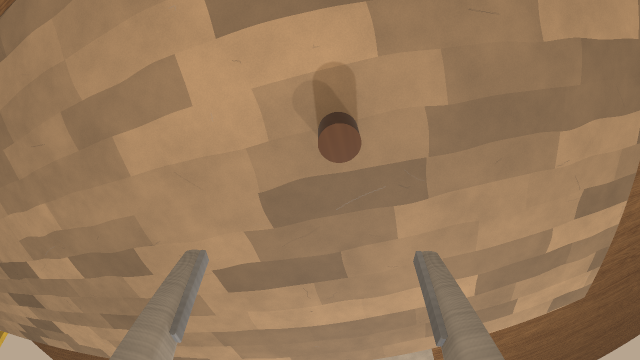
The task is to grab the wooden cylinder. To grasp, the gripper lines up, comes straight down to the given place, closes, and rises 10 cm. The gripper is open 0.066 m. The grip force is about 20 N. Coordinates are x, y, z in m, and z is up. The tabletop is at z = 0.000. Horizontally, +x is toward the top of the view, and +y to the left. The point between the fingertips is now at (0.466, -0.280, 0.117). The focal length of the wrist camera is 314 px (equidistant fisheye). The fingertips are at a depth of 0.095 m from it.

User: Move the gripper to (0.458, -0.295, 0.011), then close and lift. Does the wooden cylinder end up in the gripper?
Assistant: Yes.

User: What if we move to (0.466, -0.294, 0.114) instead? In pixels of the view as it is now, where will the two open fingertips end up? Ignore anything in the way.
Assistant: (251, 249) and (450, 246)

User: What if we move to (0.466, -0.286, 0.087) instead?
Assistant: (242, 200) and (409, 200)
